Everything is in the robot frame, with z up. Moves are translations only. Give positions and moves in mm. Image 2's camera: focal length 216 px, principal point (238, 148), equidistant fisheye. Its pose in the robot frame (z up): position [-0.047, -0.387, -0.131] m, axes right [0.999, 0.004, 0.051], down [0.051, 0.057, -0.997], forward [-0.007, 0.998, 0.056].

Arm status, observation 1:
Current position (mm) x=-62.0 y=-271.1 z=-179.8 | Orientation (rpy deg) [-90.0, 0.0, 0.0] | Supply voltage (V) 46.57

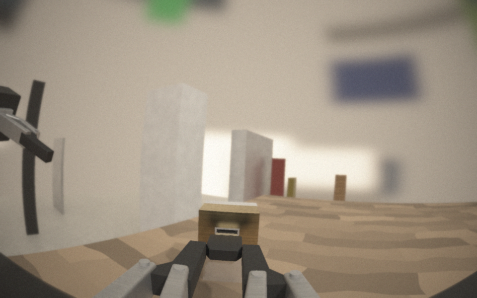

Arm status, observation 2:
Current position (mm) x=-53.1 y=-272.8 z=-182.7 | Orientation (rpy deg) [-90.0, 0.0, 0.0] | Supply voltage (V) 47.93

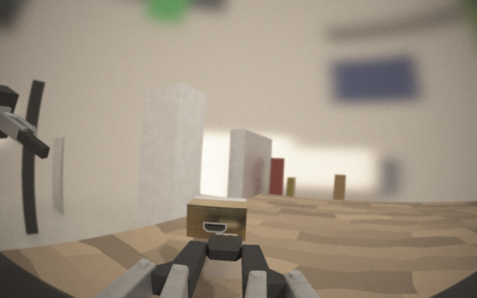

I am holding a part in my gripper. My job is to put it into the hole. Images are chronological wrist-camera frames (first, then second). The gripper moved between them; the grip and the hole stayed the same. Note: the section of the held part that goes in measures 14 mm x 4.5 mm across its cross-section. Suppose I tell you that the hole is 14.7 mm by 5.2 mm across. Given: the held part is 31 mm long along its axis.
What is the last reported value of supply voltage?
47.93 V

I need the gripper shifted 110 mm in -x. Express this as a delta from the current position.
x=-110.0 y=0.0 z=0.0
